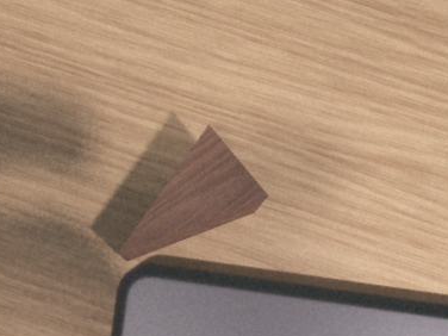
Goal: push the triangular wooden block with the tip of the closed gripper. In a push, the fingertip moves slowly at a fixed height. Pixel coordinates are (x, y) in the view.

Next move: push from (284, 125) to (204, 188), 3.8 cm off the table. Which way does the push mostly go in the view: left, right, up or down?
left

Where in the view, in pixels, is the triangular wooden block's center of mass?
(196, 200)

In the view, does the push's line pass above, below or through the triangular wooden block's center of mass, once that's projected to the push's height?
Through it

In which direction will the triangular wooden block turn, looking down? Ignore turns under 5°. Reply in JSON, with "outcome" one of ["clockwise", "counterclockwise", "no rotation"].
{"outcome": "no rotation"}
